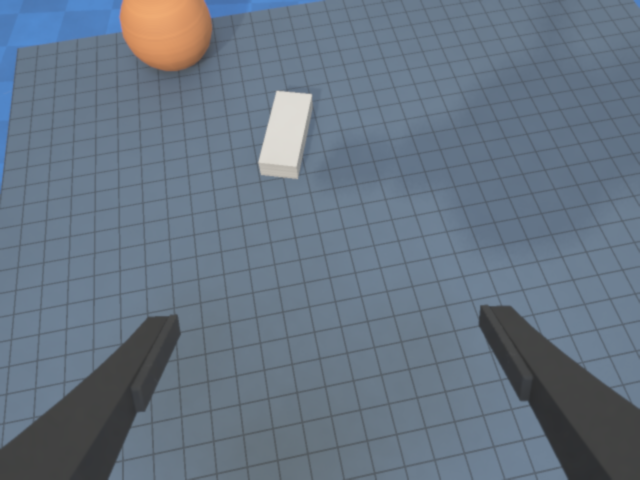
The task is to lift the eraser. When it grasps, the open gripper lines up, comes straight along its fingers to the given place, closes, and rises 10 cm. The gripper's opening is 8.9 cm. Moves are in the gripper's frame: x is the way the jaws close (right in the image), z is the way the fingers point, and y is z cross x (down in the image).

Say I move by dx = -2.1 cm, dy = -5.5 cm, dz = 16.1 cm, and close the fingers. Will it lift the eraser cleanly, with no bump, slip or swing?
No.

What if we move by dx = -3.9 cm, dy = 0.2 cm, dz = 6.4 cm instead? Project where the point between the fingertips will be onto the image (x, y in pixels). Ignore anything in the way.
(231, 246)

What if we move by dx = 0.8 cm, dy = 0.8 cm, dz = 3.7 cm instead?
(349, 285)

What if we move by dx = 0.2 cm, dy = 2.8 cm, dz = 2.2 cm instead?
(336, 356)
